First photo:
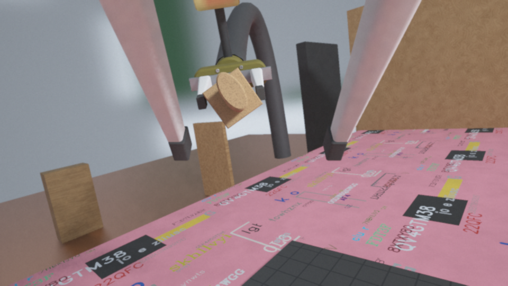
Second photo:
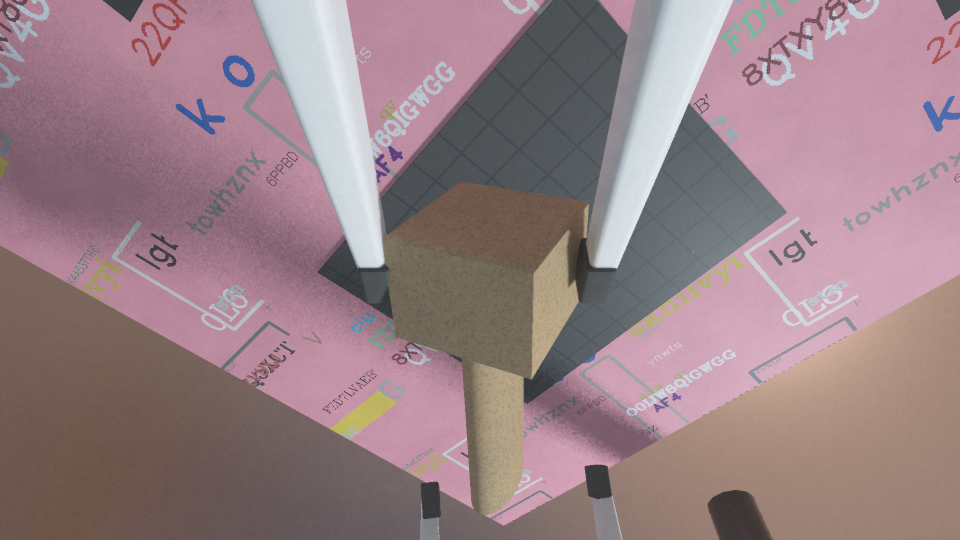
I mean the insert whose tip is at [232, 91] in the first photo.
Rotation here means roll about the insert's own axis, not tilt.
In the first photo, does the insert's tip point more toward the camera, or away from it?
Toward
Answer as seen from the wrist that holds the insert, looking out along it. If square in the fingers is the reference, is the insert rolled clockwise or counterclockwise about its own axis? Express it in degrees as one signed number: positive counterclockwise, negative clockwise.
-27
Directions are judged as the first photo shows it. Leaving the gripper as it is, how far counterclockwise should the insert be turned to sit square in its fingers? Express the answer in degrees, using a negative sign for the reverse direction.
-27
